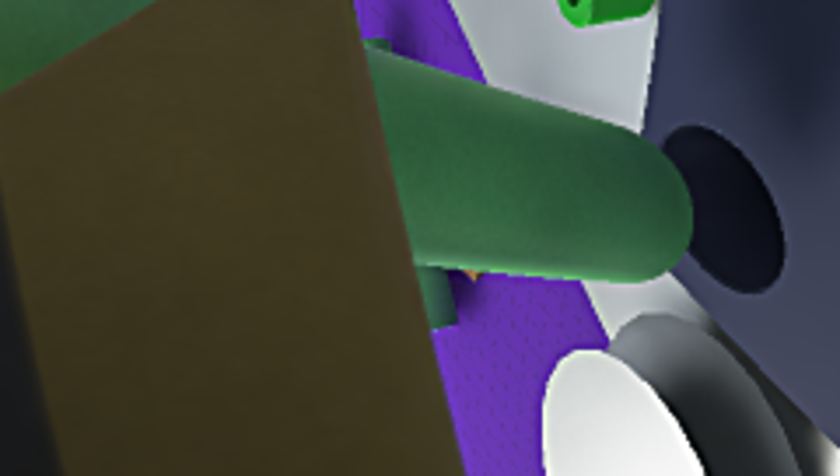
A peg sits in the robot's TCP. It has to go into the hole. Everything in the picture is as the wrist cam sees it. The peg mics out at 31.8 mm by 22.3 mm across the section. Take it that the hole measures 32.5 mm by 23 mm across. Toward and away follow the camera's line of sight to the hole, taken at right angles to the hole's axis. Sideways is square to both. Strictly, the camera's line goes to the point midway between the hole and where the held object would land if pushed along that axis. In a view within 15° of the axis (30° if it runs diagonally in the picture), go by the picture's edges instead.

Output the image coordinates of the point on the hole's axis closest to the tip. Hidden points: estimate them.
[631, 231]

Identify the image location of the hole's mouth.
[715, 207]

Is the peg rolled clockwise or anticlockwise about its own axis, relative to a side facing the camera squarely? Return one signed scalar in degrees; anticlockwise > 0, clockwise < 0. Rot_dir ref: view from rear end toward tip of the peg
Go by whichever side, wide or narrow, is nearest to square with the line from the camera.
-19

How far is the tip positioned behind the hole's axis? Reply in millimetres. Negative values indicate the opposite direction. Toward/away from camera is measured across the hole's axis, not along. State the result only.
5

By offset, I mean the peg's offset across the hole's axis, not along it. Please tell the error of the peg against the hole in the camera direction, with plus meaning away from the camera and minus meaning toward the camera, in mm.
+5 mm

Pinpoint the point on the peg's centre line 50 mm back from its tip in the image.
[372, 150]

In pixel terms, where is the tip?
[607, 201]

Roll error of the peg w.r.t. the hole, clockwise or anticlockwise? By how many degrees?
Anticlockwise, 4°

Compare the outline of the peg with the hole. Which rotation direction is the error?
Counterclockwise

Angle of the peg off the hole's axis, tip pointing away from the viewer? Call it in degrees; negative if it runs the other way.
32
